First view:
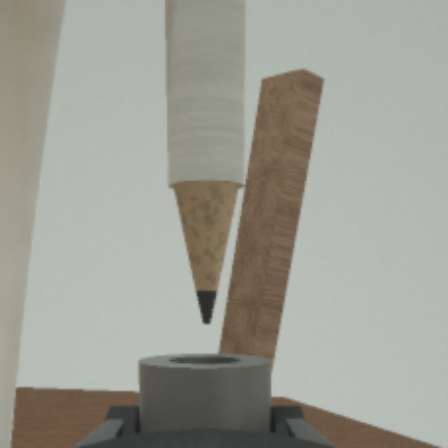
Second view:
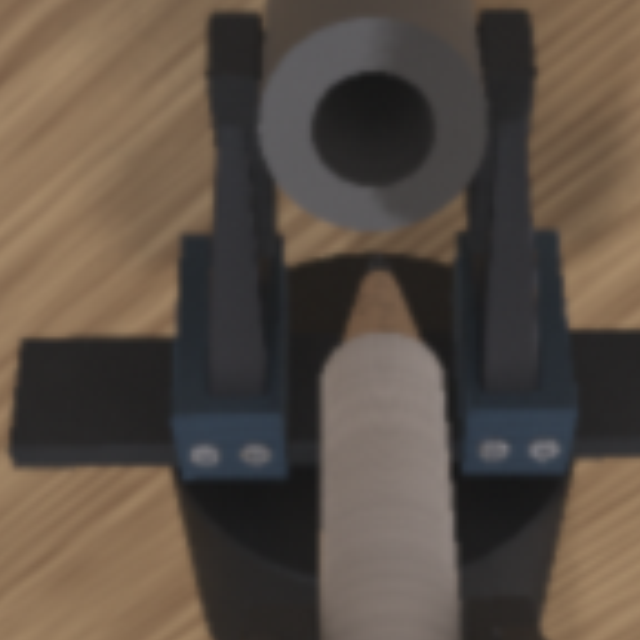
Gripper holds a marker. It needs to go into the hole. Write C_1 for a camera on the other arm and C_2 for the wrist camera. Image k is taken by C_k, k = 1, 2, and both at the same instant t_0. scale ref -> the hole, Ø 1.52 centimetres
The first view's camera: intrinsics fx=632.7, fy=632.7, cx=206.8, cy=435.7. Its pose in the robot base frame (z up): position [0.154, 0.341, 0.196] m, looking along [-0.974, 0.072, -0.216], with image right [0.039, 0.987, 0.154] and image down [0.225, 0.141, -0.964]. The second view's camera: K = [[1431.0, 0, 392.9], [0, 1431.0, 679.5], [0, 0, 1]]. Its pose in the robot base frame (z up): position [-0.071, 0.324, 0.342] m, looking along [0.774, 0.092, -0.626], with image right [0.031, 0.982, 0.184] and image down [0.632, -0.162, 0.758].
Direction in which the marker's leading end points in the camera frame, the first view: [0.00, 0.97, 0.23]
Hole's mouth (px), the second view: [373, 131]
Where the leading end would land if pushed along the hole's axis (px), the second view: [376, 219]
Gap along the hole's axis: 8.1 mm
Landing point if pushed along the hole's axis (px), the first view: [206, 366]
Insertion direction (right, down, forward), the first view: [0.00, 0.97, 0.23]
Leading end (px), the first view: [206, 323]
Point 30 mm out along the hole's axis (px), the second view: [379, 278]
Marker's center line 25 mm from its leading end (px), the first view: [206, 182]
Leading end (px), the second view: [378, 256]
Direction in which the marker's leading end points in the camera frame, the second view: [-0.03, -0.77, 0.63]
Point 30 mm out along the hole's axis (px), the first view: [204, 209]
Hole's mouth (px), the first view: [205, 360]
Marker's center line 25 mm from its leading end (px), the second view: [382, 385]
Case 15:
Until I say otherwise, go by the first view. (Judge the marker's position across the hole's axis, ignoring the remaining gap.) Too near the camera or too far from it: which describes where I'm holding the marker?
Too near the camera.
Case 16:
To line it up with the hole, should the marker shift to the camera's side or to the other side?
the other side
